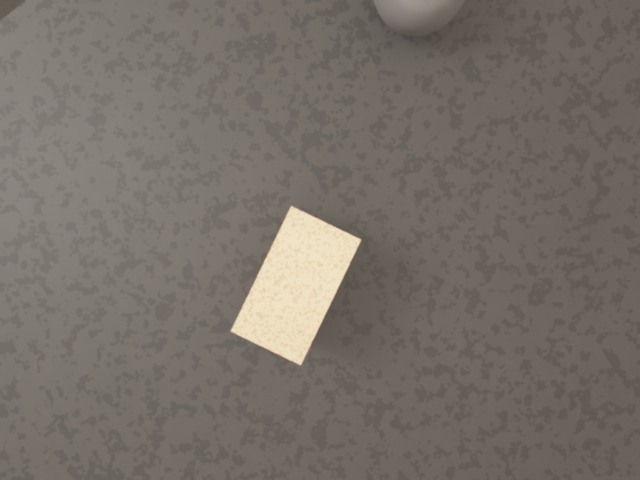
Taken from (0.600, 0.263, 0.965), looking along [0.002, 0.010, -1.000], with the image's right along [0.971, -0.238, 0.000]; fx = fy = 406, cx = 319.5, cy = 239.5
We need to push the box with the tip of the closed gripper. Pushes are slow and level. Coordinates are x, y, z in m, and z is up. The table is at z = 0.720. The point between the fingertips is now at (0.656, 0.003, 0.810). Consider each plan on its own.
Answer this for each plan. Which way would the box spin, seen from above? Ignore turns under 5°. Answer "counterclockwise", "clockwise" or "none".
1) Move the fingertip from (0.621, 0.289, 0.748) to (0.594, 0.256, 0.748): none
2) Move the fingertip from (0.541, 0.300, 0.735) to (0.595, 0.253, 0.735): clockwise
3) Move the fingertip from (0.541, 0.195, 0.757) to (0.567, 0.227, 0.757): none
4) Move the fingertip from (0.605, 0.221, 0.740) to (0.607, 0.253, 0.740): counterclockwise
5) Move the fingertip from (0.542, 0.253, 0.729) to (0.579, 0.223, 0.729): counterclockwise
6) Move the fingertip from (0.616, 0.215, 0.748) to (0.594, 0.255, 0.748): counterclockwise
